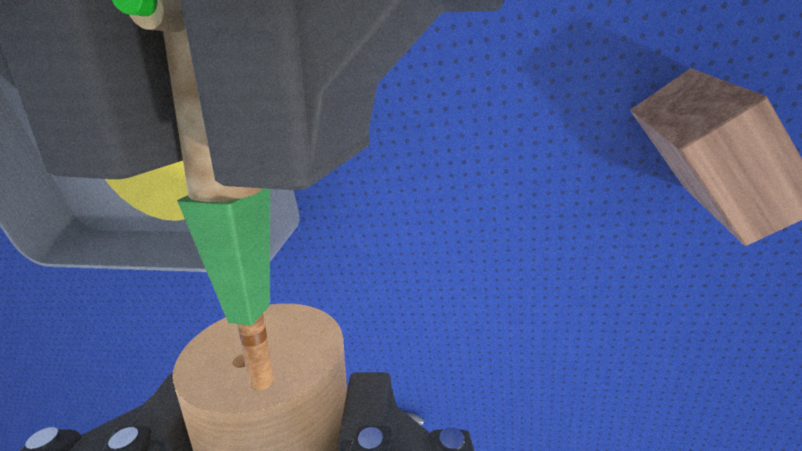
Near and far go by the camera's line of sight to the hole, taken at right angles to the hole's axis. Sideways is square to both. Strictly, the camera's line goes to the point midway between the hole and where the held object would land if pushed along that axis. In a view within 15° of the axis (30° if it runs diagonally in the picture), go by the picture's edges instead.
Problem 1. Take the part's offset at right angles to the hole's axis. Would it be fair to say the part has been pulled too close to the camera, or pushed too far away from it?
pulled

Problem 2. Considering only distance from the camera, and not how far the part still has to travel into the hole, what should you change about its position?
Move it farther from the camera

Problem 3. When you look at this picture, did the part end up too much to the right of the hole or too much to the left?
right
